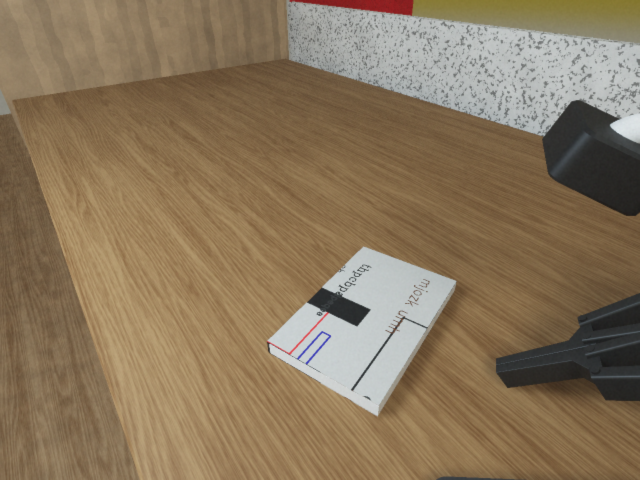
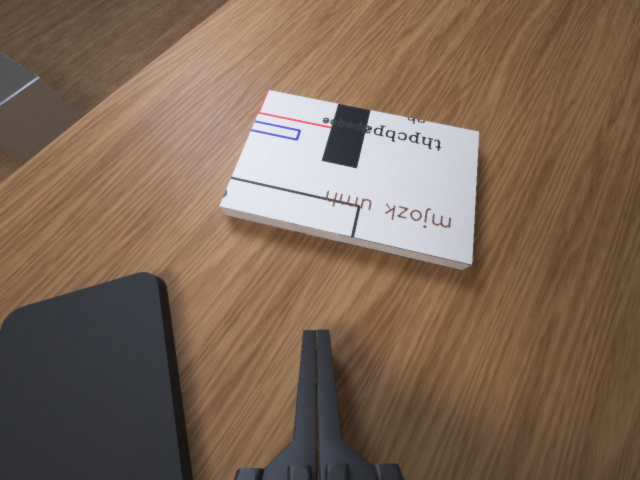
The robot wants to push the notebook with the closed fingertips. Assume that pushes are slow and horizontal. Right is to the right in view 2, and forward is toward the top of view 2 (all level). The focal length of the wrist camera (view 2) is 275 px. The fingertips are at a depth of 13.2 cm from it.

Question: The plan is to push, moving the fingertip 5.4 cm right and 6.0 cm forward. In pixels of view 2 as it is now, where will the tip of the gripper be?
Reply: [413, 226]

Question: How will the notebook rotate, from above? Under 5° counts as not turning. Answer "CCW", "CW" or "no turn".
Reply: CCW
